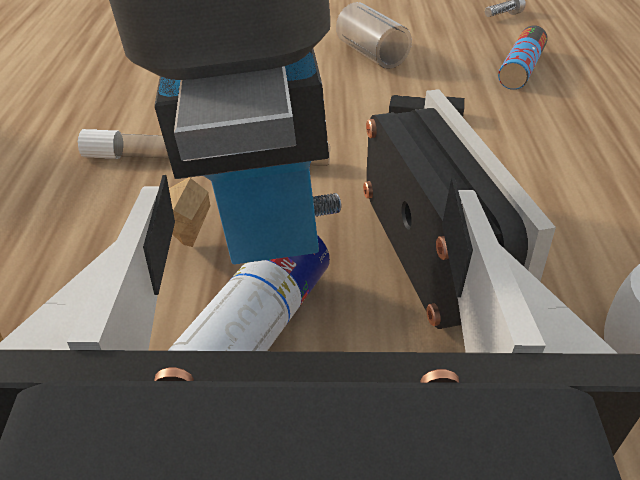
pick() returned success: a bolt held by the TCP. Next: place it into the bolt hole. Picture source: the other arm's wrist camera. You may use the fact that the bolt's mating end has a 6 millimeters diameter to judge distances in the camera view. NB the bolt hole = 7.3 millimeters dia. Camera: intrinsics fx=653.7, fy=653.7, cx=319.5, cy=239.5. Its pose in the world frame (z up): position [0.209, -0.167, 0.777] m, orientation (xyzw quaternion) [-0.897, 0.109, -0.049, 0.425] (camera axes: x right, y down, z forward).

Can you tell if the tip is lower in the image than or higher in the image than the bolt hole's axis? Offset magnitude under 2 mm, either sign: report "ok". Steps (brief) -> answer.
Tip at [337, 202], bolt hole at [406, 215]
Gap along the axis ≈ 23.9 mm
Pushed straight in, it lands at [416, 191]
Its miss has a component of 22.3 px toward the top of the picture
Scale that way ≈ 3.32 px/mm
Offset = 22.3 / 3.32 = 6.7 mm
=> higher

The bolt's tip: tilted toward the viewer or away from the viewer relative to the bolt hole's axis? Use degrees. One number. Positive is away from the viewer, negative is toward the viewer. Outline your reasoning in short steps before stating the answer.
If it were straight, the bolt would be seen about 78° from end-on
It's seen about 67° from end-on
Its rear end leans 78 - 67 = 11° toward the viewer, so its tip points away from the viewer
=> 11

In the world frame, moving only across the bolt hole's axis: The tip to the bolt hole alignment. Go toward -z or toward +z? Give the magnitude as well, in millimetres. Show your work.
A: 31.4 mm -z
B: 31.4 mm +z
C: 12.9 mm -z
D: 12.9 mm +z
Move toward the bottom of the picture ≈ 6.7 mm, along [0.00, -0.62, -0.79]
Move away from the viewer ≈ 12.3 mm, along [0.00, 0.79, -0.62]
z: 6.7 × -0.79 + 12.3 × -0.62 = -12.9 mm
=> C

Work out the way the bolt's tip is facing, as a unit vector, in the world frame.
[0.98, 0.16, -0.10]

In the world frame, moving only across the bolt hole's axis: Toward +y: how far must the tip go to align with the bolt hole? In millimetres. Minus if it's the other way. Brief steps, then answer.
Move toward the bottom of the picture ≈ 6.7 mm, along [0.00, -0.62, -0.79]
Move away from the viewer ≈ 12.3 mm, along [0.00, 0.79, -0.62]
y: 6.7 × -0.62 + 12.3 × 0.79 = 5.6 mm
=> 5.6

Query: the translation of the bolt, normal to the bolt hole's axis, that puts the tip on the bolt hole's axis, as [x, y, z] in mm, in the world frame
[0.0, 5.5, -12.9]

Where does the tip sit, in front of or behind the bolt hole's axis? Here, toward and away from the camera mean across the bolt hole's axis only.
in front

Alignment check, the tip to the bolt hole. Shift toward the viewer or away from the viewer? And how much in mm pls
12.3 mm away

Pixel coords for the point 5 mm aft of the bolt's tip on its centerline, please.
[321, 205]

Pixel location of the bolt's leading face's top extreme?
[335, 192]

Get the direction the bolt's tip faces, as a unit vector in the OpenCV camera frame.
[0.92, -0.17, 0.36]
